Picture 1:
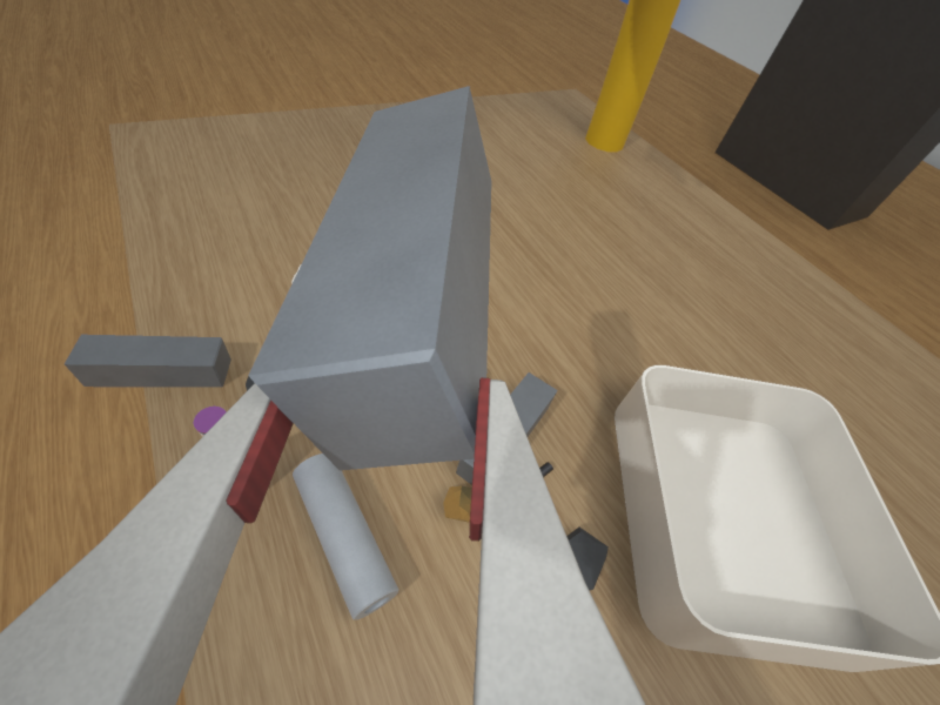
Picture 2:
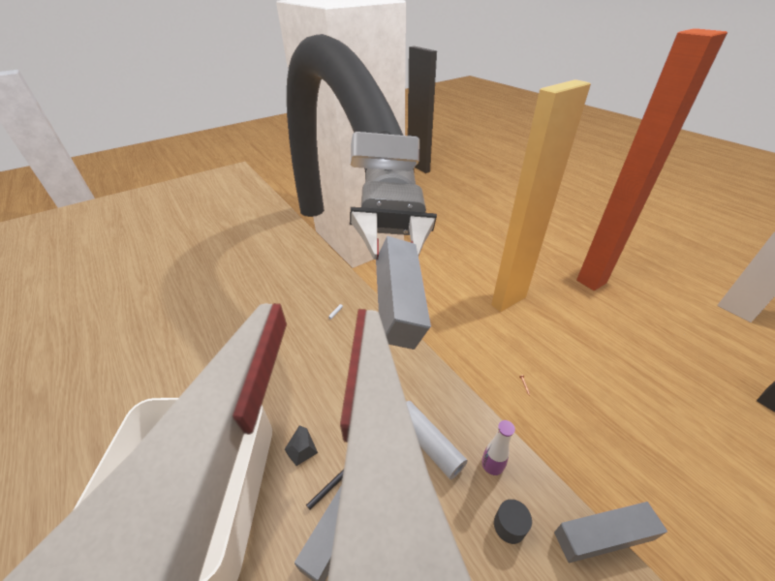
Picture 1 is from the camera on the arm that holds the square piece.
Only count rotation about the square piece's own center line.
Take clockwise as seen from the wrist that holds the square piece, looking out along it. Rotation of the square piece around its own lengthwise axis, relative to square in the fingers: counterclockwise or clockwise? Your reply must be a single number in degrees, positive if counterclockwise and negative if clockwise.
15
